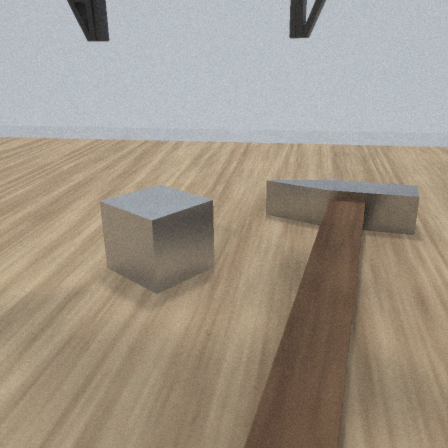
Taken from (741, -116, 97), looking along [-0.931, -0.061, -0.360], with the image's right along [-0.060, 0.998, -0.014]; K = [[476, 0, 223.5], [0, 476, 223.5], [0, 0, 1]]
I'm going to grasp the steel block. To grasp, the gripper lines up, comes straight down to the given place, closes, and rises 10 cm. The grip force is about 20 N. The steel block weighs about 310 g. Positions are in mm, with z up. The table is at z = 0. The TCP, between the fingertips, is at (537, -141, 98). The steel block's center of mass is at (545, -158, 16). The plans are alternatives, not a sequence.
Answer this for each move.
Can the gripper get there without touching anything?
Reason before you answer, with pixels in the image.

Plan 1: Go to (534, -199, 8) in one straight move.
Path of the gripper's tip: (192, 39) to (81, 240)
Height above the table: 98 mm to 8 mm
After 79 mm, a finger hits the steel block at (193, 198).
Answer: No.

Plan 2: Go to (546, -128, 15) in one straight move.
Path of the gripper's tip: (192, 39) to (224, 238)
Height above the table: 98 mm to 15 mm
After 66 mm, a finger hits the steel block at (129, 195).
Answer: No.
